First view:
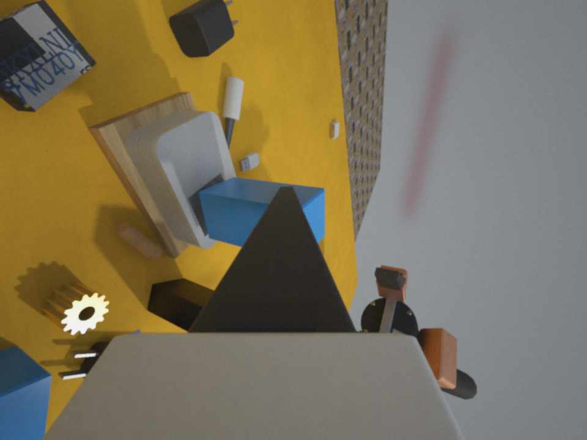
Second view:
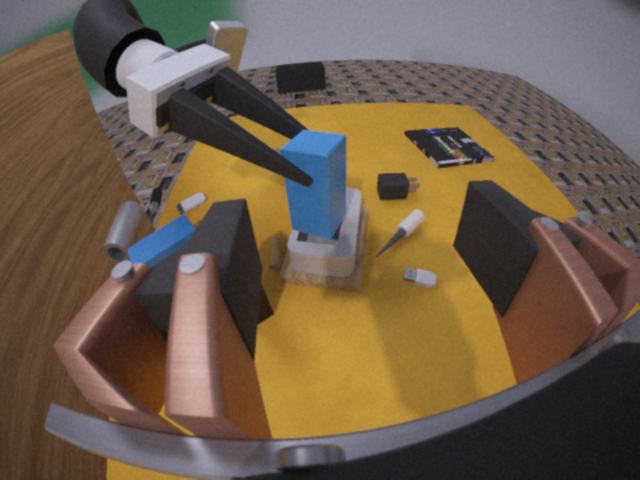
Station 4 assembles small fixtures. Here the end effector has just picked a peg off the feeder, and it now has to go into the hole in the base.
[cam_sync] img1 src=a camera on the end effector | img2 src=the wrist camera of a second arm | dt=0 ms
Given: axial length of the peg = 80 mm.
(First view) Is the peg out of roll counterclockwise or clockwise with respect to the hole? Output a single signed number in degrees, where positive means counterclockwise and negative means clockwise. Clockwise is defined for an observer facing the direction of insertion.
-13

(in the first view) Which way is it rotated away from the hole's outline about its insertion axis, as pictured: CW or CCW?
CW

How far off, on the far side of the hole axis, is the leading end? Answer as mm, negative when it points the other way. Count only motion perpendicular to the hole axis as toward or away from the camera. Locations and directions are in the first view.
0.0

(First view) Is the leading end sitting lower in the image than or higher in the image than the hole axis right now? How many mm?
0.0 mm

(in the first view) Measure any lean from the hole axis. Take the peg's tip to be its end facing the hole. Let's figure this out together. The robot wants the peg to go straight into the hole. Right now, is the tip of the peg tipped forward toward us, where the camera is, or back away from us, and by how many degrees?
Back away from us, 3 degrees.

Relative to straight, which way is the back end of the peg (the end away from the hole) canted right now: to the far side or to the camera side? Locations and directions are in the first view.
Camera side

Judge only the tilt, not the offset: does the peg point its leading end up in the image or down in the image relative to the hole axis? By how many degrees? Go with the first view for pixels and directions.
down, 2 degrees
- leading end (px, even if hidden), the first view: [220, 206]
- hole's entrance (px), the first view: [213, 204]
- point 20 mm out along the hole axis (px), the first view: [233, 209]
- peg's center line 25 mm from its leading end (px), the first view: [246, 211]
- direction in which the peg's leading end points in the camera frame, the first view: [-0.88, -0.17, 0.45]
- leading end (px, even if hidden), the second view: [319, 222]
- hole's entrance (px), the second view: [320, 228]
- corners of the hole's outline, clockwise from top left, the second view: [304, 212], [342, 216], [337, 245], [296, 240]
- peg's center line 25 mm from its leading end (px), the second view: [318, 199]
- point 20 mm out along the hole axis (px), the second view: [319, 212]
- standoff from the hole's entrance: 7.6 mm
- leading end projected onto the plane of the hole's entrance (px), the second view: [320, 228]
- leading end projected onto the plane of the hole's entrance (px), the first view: [213, 204]
